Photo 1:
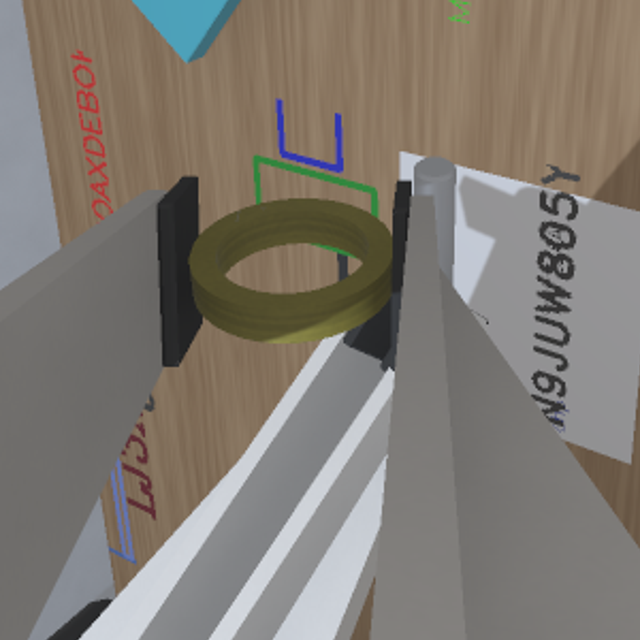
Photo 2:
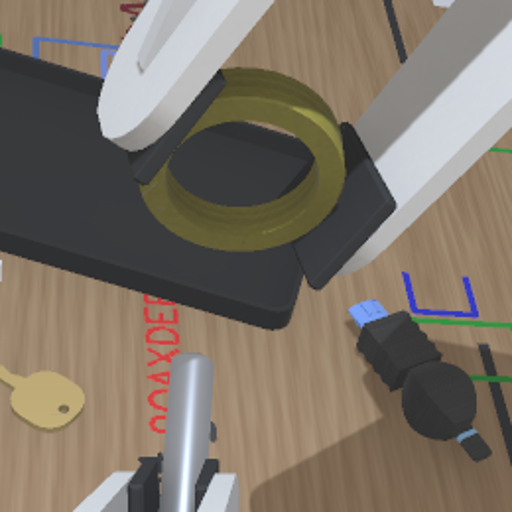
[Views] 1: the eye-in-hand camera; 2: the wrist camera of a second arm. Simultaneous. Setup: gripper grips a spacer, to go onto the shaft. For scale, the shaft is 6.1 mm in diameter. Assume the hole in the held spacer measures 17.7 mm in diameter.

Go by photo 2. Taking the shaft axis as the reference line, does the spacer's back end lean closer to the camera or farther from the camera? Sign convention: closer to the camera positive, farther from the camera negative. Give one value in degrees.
-4
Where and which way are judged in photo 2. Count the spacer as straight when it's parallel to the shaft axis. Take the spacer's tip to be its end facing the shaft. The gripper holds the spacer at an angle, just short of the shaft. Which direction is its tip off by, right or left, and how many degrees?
Right, 4 degrees
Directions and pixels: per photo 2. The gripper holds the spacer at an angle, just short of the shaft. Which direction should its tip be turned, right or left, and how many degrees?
Left, 4 degrees
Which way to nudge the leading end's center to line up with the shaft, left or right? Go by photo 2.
left
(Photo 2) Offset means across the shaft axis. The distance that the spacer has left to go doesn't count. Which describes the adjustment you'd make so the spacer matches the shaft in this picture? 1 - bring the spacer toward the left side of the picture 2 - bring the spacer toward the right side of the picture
1
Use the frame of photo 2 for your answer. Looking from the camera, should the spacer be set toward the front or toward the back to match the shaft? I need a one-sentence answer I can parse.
It should be set toward the back.
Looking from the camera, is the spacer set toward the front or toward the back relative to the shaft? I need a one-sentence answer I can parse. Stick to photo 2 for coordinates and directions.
It is set toward the front.
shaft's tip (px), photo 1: [435, 166]
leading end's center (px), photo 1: [295, 283]
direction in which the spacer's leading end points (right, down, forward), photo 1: [0.00, 0.86, 0.50]
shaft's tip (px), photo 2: [192, 361]
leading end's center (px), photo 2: [242, 182]
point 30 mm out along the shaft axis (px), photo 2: [204, 197]
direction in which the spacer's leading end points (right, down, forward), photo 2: [0.07, 0.86, -0.50]
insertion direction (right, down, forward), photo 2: [-0.02, 0.89, -0.45]
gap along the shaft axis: 3 mm
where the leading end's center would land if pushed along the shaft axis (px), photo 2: [241, 204]
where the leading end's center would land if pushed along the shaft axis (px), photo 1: [297, 305]
